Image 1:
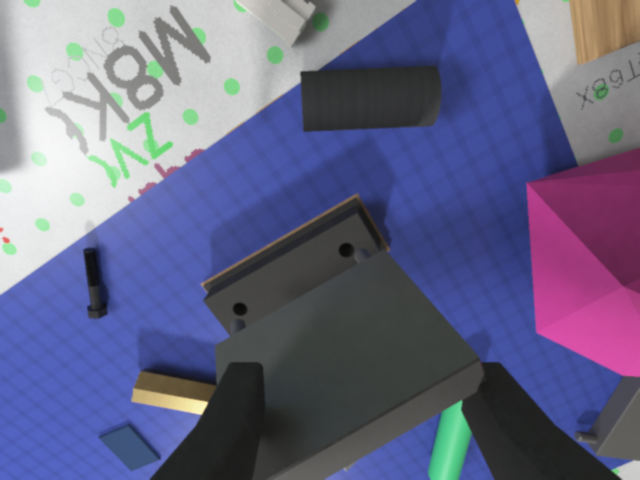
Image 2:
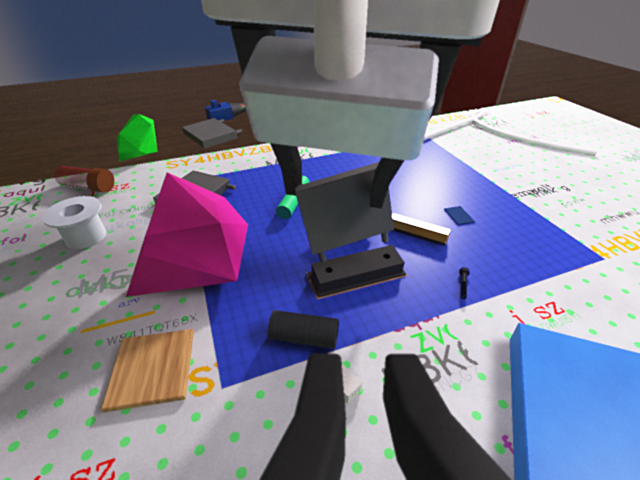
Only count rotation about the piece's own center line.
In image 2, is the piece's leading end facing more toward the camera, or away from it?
away

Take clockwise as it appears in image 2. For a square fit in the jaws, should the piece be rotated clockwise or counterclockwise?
clockwise

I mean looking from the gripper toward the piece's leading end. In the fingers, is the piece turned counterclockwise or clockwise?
counterclockwise

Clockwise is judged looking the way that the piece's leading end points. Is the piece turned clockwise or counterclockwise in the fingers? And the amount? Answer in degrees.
counterclockwise, 25 degrees

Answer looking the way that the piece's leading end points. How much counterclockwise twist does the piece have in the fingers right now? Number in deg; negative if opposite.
25
